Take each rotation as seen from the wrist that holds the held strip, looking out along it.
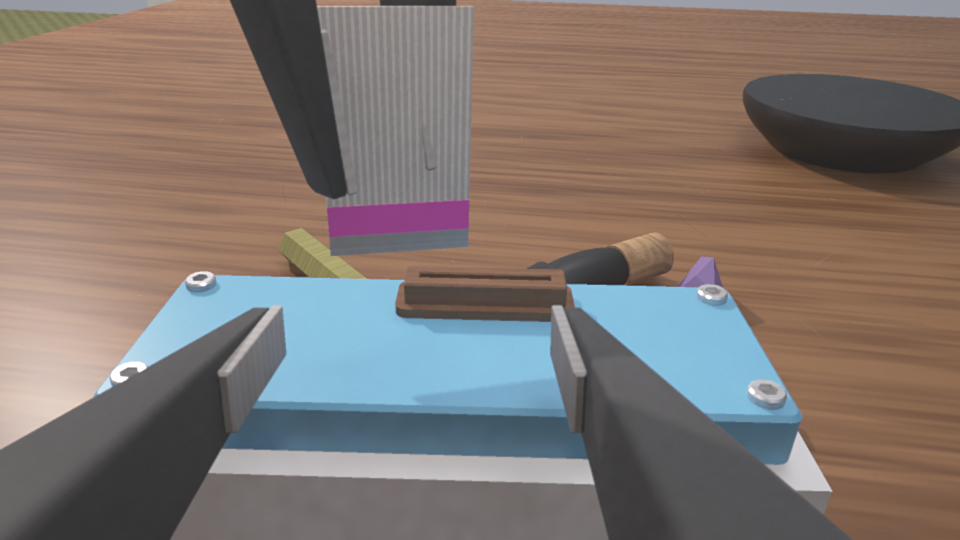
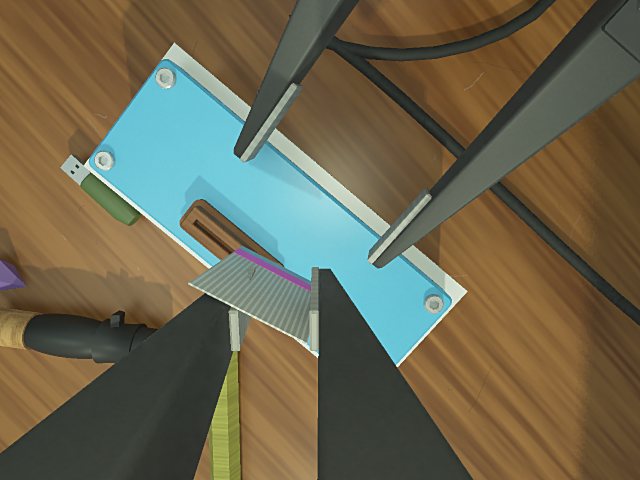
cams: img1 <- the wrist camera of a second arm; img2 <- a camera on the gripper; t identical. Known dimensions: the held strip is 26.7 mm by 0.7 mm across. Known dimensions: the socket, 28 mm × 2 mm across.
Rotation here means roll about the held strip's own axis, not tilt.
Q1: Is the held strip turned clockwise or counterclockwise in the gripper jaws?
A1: clockwise

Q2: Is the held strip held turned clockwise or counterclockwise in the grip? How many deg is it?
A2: 27° clockwise
